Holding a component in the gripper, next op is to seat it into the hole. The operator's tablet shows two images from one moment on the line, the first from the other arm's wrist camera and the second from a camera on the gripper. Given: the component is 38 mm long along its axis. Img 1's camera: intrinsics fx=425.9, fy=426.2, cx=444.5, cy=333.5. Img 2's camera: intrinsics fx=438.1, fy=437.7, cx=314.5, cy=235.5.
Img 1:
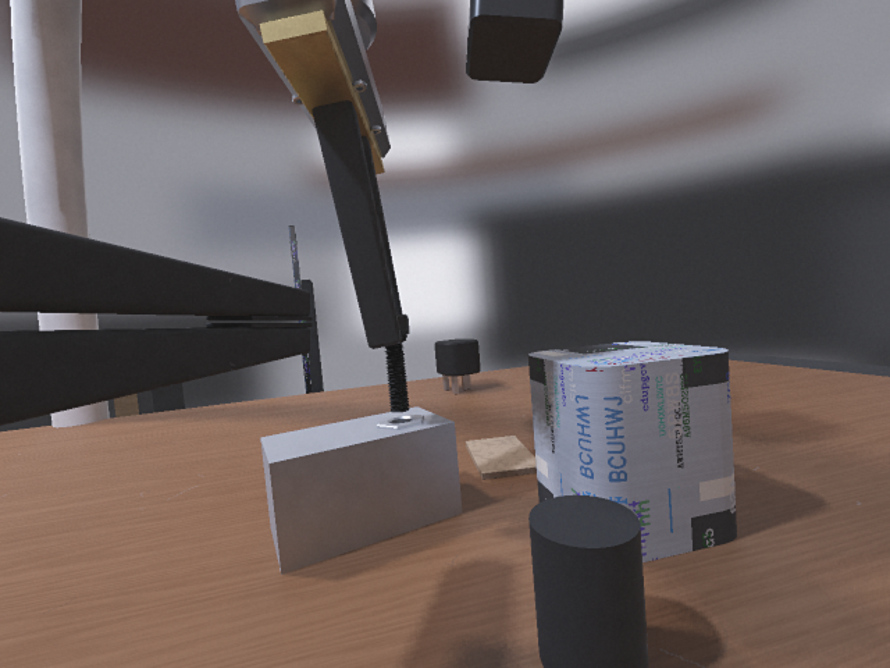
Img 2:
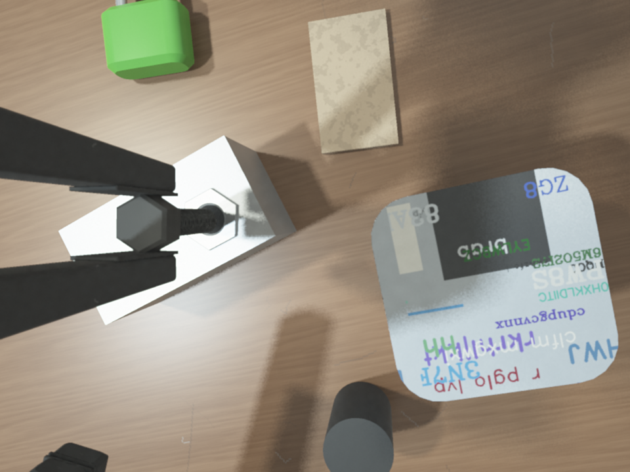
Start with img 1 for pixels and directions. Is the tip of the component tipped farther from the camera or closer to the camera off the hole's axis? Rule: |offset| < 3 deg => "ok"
ok

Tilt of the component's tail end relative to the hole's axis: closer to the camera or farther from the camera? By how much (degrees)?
0 deg

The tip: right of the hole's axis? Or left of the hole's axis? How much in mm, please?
0.0 mm

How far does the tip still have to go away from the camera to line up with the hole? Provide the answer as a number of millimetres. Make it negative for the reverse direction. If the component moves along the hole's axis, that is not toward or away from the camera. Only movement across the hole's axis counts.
+0.4

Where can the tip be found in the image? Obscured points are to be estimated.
[400, 410]

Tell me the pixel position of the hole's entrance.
[400, 419]

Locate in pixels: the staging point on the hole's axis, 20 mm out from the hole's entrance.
[396, 370]

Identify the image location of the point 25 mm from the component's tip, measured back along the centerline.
[394, 348]

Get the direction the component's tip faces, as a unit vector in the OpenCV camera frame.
[0.09, 0.99, 0.06]

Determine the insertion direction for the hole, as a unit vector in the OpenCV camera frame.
[0.09, 0.99, 0.06]

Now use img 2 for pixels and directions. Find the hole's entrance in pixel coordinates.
[209, 219]

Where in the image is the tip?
[205, 220]

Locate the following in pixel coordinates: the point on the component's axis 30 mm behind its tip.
[157, 223]

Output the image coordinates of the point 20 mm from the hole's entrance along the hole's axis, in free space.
[182, 220]

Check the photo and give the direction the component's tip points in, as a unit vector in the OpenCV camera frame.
[0.15, -0.05, 0.99]

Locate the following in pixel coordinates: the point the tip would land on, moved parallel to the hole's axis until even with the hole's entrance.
[209, 220]

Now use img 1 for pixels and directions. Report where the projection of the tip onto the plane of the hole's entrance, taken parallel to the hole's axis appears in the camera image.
[400, 420]
